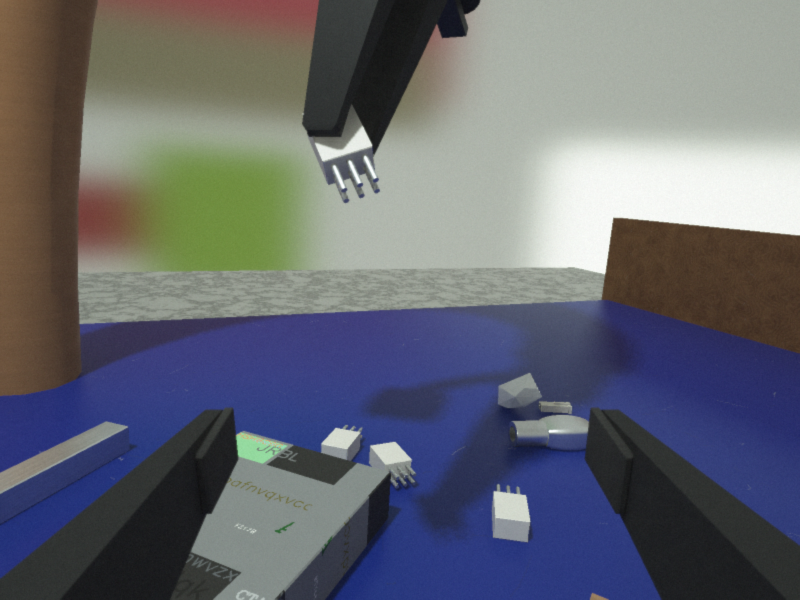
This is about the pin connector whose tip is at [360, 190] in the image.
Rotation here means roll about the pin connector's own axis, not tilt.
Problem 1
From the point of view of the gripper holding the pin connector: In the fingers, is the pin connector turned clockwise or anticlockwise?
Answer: anticlockwise

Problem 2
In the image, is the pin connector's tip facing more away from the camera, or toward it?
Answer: toward
